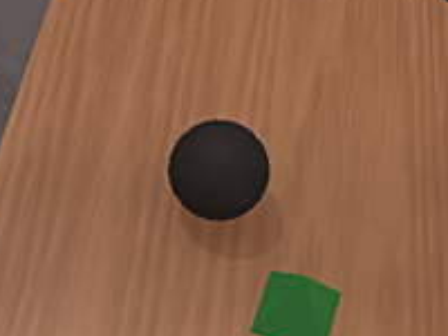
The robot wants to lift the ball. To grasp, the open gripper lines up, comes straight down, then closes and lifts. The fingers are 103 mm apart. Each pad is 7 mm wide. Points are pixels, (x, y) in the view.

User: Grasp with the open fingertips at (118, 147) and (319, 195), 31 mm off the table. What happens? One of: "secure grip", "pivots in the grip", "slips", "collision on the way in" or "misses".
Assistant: secure grip
